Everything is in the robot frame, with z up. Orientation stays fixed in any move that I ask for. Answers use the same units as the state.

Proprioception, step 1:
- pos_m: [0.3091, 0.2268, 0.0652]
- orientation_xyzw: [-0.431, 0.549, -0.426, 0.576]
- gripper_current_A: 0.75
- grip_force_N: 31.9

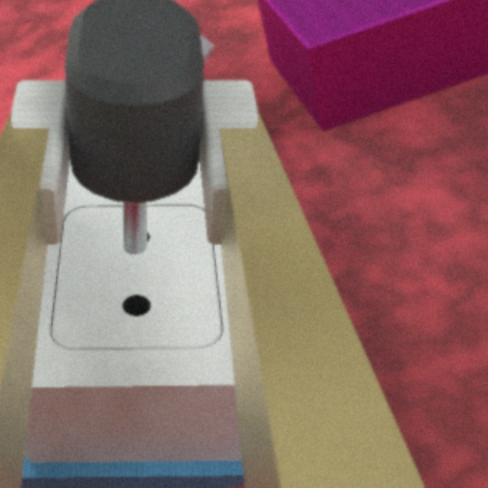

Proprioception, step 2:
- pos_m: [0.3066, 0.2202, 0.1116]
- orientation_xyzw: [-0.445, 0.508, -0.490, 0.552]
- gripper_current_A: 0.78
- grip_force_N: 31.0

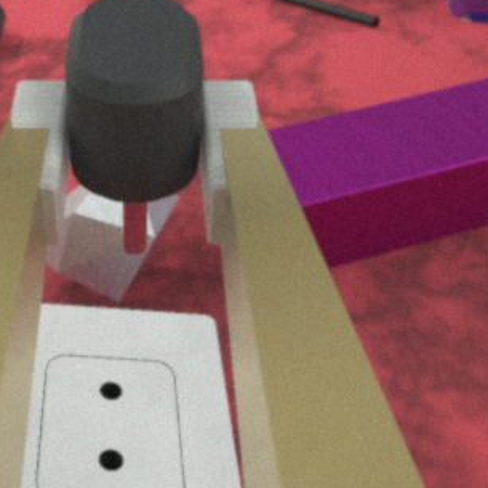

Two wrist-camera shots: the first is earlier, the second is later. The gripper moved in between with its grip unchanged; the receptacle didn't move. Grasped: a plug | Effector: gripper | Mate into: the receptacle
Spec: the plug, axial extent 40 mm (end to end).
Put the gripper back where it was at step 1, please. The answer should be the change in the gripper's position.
[0.0025, 0.0066, -0.0464]
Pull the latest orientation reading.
[-0.445, 0.508, -0.490, 0.552]
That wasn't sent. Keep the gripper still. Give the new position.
[0.3066, 0.2202, 0.1116]
